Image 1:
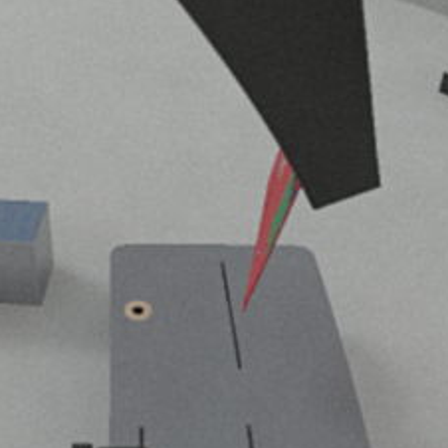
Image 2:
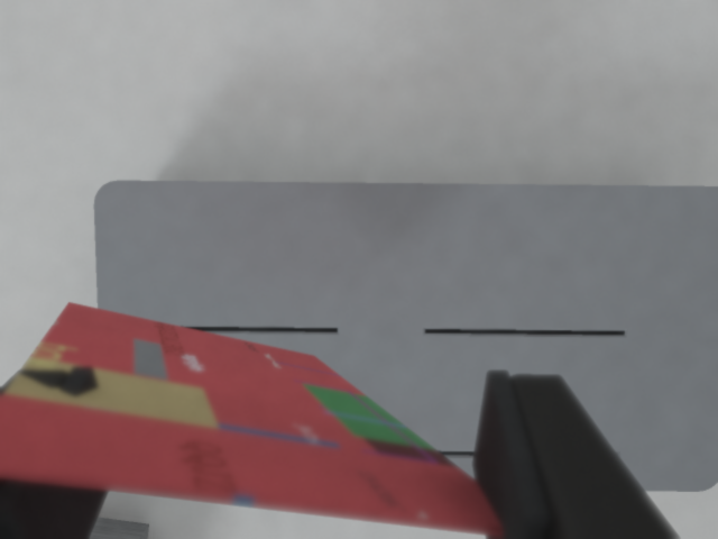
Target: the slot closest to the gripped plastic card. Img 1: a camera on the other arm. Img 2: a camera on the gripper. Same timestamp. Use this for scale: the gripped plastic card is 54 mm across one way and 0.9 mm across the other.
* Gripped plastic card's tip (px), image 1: [257, 241]
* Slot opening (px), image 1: [230, 310]
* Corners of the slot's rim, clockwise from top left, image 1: [220, 263], [223, 263], [241, 364], [238, 364]
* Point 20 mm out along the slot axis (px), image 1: [237, 270]
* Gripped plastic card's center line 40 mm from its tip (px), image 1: [284, 172]
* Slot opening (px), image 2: [237, 329]
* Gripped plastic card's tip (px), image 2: [199, 332]
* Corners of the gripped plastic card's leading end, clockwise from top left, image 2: [76, 303], [308, 354], [307, 358], [75, 307]
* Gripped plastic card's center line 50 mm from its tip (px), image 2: [236, 395]
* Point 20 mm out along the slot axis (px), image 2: [220, 346]
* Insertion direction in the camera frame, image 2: [0.00, -0.11, 0.99]
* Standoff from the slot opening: 31 mm
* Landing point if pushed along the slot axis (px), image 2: [230, 308]
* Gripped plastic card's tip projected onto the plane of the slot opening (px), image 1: [245, 306]
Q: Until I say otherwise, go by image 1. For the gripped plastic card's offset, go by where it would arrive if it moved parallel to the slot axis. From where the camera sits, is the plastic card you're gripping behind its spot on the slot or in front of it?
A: Behind
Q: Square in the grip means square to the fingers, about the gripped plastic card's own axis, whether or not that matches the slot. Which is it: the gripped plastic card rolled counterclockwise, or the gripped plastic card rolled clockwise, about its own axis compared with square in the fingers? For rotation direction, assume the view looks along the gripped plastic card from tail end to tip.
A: Clockwise
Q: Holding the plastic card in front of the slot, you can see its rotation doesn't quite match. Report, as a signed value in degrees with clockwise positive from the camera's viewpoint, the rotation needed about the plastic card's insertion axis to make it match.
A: -16 degrees
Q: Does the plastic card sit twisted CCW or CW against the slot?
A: It sits twisted 16° CW.
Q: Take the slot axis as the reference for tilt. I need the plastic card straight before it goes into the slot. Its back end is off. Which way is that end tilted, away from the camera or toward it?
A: Toward the camera.
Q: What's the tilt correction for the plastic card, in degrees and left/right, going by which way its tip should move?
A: 6° right
